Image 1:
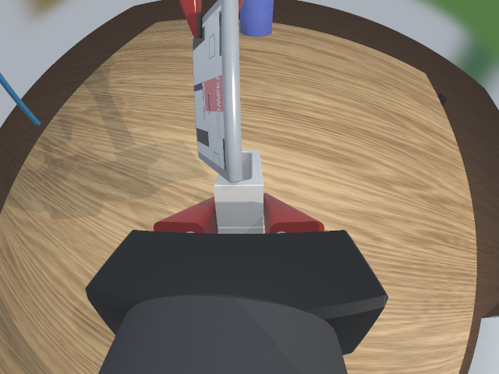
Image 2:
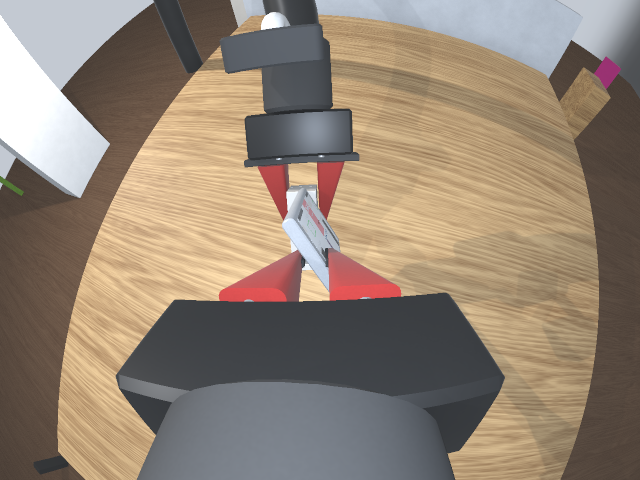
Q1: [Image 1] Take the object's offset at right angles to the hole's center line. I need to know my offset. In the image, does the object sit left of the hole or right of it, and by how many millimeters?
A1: Left of it, 15 mm

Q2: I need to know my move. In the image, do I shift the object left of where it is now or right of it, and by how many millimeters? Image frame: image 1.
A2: Right of it, 15 mm

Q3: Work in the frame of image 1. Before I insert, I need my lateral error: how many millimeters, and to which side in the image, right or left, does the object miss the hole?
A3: 15 mm, left

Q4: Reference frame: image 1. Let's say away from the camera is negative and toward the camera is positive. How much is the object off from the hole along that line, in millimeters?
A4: +12 mm

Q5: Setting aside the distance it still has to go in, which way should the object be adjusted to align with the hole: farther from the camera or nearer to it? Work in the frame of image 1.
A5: Farther
